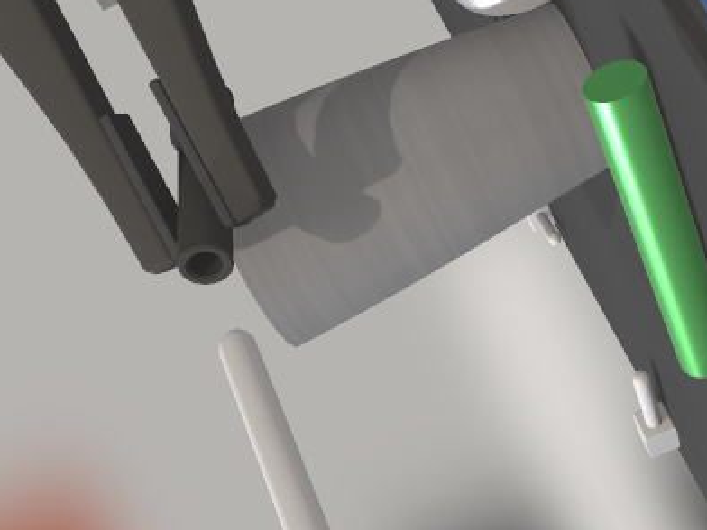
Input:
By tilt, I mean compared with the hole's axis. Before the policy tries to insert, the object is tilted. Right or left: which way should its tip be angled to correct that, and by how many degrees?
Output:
Right, 14 degrees

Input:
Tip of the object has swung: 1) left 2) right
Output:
1

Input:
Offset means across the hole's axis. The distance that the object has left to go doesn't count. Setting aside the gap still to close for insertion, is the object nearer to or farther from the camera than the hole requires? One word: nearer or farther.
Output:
nearer

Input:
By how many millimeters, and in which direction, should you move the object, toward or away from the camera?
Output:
9.7 mm away from the camera

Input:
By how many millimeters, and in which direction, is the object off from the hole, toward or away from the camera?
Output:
9.7 mm toward the camera

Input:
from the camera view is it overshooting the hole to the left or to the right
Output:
to the right

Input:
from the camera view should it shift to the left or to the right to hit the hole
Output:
to the left
